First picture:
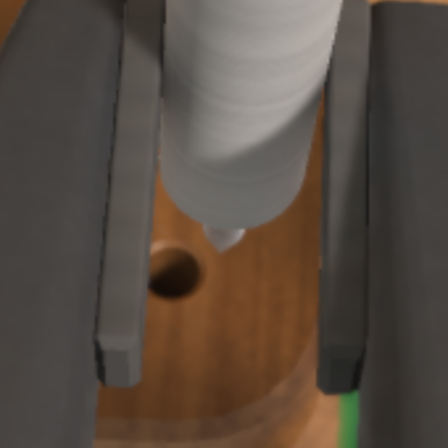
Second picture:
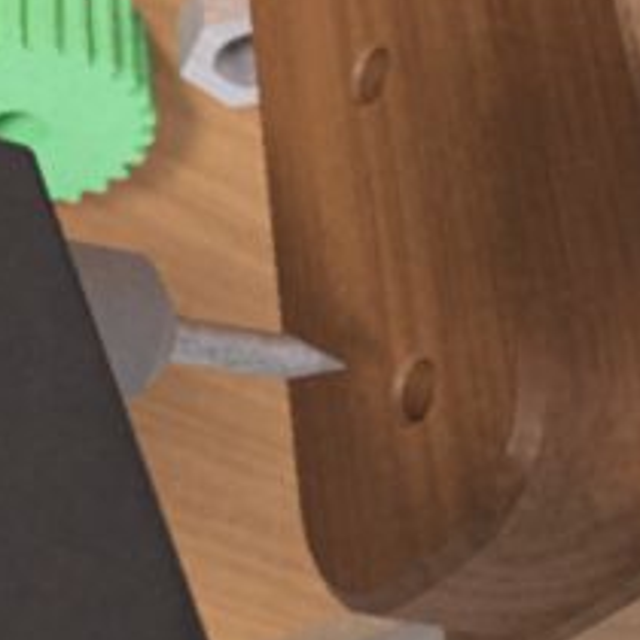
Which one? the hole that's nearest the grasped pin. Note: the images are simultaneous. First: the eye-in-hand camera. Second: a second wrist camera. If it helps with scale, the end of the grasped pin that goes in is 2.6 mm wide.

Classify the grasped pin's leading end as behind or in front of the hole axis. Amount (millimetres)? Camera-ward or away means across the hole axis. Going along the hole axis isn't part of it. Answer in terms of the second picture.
3.8 mm in front
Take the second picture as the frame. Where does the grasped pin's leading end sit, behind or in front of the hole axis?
in front
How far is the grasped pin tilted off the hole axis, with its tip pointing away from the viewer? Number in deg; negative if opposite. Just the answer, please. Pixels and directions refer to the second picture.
4.0
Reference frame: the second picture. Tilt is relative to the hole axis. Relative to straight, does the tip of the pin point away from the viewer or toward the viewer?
away
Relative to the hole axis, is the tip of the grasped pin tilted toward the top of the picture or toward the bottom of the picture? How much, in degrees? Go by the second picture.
2.3° up
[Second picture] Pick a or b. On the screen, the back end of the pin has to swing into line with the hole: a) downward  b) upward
b
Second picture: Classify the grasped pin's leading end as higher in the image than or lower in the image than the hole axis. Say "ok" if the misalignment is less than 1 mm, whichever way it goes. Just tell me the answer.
ok
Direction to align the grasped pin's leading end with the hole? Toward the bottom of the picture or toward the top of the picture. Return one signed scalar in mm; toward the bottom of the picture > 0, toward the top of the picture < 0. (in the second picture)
0.5
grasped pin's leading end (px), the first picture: (220, 249)
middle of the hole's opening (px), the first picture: (171, 270)
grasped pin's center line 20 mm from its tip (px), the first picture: (237, 123)
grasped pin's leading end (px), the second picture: (342, 365)
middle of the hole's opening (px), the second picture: (413, 389)
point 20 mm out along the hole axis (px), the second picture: (120, 326)
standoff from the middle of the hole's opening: 7.3 mm
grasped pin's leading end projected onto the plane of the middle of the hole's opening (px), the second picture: (448, 388)
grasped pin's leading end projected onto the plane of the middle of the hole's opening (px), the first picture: (219, 295)
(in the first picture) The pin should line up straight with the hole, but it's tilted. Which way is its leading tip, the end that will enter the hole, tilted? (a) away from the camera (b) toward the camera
a
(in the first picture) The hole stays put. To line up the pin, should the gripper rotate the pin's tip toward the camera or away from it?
Rotate the tip 4.3° toward the camera.
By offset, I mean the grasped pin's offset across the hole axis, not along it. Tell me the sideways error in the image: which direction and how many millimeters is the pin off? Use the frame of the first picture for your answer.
Right, 3.3 mm
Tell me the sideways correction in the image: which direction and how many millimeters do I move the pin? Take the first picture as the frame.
Left, 3.3 mm
